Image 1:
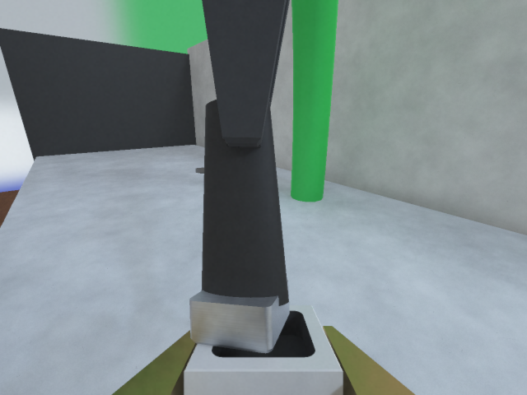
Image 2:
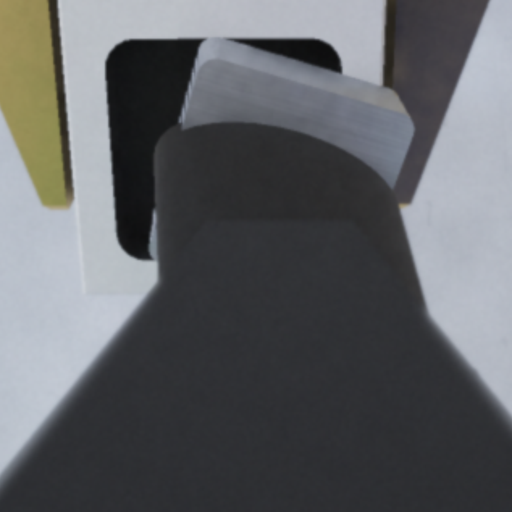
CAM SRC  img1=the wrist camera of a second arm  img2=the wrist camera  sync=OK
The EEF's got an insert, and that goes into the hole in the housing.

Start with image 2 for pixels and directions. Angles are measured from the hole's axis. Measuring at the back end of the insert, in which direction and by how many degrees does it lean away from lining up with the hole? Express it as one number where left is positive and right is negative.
-2°
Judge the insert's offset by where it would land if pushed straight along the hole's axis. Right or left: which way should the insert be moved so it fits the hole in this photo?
left
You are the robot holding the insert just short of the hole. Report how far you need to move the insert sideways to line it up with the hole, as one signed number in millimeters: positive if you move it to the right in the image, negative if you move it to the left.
-6.0 mm
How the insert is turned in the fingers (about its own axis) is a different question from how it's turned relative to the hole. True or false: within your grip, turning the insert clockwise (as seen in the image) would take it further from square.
True
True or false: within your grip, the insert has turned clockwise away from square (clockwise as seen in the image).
True
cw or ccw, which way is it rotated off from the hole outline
cw
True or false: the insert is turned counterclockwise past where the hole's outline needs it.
False
